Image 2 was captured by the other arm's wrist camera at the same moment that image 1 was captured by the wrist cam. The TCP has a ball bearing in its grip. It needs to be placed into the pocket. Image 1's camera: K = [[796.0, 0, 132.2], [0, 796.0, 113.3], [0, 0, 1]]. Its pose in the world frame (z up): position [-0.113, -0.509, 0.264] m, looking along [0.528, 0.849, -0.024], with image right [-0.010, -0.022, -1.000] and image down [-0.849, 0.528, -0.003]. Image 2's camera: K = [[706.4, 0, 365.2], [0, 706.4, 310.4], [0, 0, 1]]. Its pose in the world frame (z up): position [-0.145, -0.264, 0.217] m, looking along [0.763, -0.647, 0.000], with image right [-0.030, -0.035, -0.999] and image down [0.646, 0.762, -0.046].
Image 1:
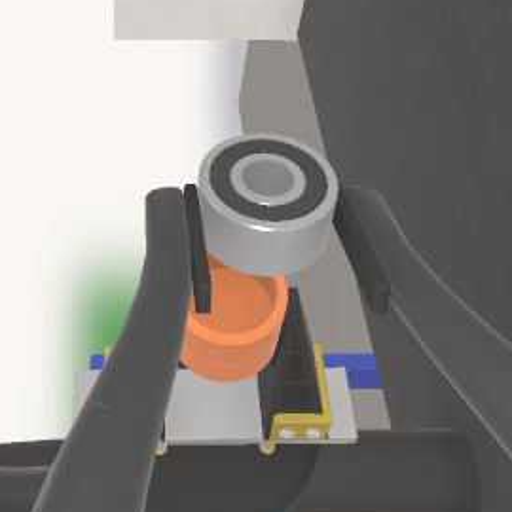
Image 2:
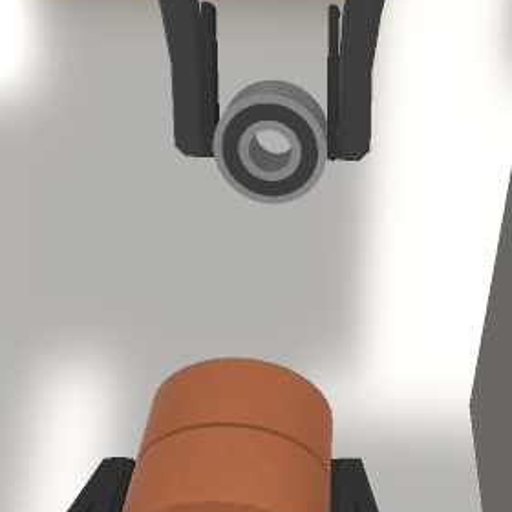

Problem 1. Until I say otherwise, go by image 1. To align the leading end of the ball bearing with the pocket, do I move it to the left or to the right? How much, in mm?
left, 4.3 mm
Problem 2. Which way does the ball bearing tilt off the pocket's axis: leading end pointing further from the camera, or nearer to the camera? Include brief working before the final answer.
Leading end at (261, 224)
10 mm back along its center line: (267, 183)
If it were straight, that would be at (267, 192)
The difference has a component of 8.9 px further from the camera
At about 4.93 px/mm, that's 8.9 / 4.93 = 1.8 mm
Its rear end leans asin(1.8 / 10) = 10° that way, so its leading end points nearer to the camera
Answer: nearer
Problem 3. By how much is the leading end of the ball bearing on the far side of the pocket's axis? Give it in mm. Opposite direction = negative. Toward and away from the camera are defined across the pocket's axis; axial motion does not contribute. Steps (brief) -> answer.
Image 1: leading end at (261, 224), pocket at (229, 288)
Image 2: leading end at (270, 151), pocket at (243, 417)
Let g be the gap along the axis, d the offset away from image 1's camera, and s the offset to the right in image 1
s ≈ 4.3 mm
In image 1 it looks 11.9 mm out along the axis: 0.46 g + 0.89 d - 0.02 s = 11.9
In image 2 it looks 53.6 mm out along the axis: 0.78 g - 0.57 d + 0.25 s = 53.6
Solving: g = 56.0 mm, d = -15.5 mm
Answer: -15.5
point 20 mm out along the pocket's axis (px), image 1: (235, 246)
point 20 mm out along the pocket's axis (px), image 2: (256, 331)
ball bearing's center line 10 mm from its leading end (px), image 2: (275, 135)
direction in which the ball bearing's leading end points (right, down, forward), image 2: [0.00, 0.52, -0.85]
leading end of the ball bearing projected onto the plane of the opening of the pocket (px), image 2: (236, 345)
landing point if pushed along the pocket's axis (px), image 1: (237, 353)
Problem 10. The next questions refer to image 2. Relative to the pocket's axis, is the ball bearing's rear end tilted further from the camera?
yes
